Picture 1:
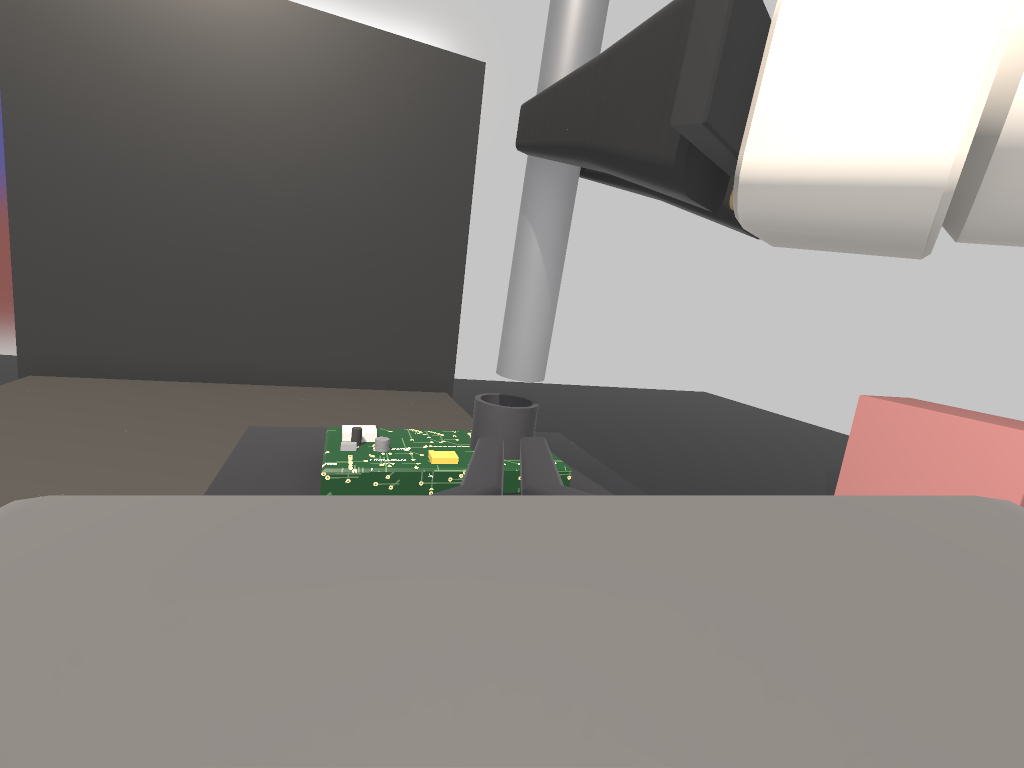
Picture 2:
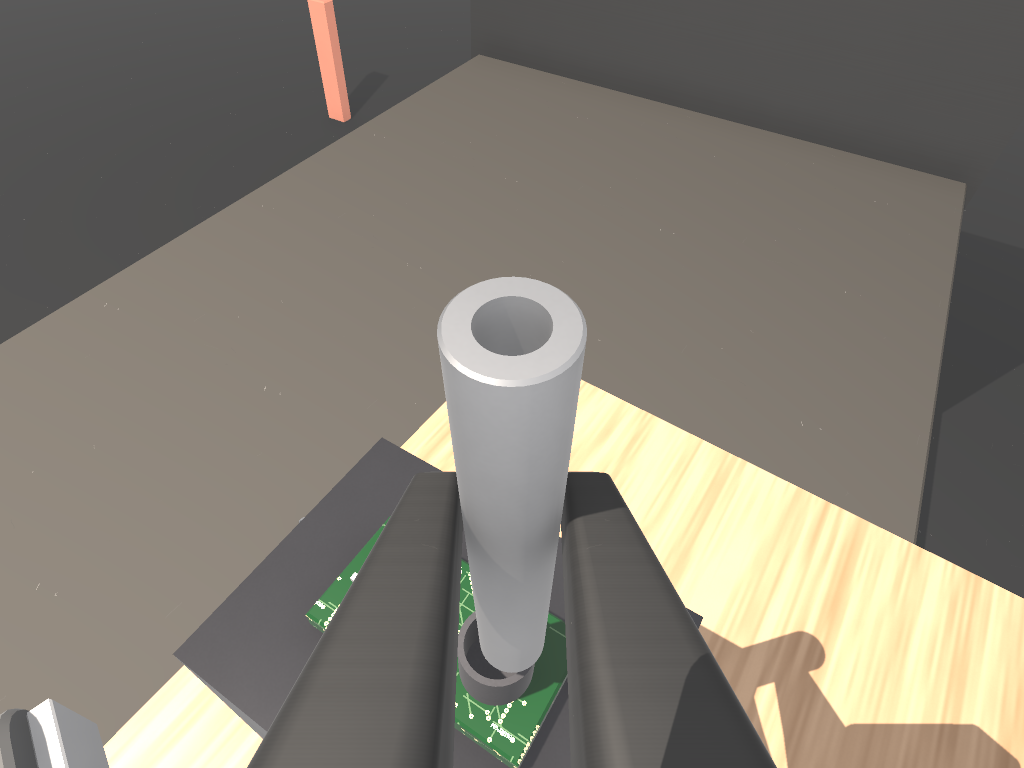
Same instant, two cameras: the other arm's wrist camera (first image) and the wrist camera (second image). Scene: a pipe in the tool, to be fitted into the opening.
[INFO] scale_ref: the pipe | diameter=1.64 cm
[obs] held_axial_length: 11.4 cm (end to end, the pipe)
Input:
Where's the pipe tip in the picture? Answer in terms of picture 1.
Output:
[520, 375]
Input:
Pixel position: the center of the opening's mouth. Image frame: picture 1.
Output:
[506, 400]
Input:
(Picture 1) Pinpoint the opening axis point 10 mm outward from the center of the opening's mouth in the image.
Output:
[510, 371]
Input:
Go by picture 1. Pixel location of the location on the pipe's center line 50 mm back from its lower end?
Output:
[544, 219]
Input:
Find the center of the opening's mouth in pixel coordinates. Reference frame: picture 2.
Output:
[497, 643]
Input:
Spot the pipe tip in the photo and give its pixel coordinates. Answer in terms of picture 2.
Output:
[512, 638]
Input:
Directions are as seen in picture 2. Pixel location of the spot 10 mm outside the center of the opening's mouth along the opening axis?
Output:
[497, 629]
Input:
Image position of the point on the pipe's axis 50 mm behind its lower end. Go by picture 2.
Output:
[512, 559]
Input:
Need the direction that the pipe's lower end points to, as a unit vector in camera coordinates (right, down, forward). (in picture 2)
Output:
[0.00, 0.62, 0.79]
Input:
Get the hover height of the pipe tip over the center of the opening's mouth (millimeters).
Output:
9 mm
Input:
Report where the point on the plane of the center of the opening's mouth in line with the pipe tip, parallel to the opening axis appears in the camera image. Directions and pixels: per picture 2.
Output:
[510, 650]
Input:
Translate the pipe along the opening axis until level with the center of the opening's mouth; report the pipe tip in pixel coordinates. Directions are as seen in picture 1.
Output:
[517, 400]
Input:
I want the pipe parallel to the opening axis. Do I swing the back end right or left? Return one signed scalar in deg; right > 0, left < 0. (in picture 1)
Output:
-2
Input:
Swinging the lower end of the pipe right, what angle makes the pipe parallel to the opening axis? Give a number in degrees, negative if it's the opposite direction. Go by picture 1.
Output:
2
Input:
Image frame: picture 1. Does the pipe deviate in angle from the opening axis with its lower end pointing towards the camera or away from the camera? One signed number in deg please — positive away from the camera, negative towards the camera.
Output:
4
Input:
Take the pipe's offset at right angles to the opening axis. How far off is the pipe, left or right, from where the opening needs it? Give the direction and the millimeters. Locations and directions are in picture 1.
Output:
3 mm right
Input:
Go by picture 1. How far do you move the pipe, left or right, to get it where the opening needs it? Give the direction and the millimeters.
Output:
3 mm left
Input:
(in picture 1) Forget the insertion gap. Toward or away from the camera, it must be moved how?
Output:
Toward the camera
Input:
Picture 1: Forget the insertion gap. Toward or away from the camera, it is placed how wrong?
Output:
Too far away from the camera
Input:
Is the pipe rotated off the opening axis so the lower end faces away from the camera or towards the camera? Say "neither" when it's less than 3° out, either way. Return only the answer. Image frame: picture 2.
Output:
Away
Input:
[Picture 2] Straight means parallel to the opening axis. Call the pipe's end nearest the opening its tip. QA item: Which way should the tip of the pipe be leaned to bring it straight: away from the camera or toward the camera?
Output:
The tip should be leaned 4° toward the camera.
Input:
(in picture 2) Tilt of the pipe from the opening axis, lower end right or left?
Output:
Right
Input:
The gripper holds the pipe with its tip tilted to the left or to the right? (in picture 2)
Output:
The tip is tilted to the right.
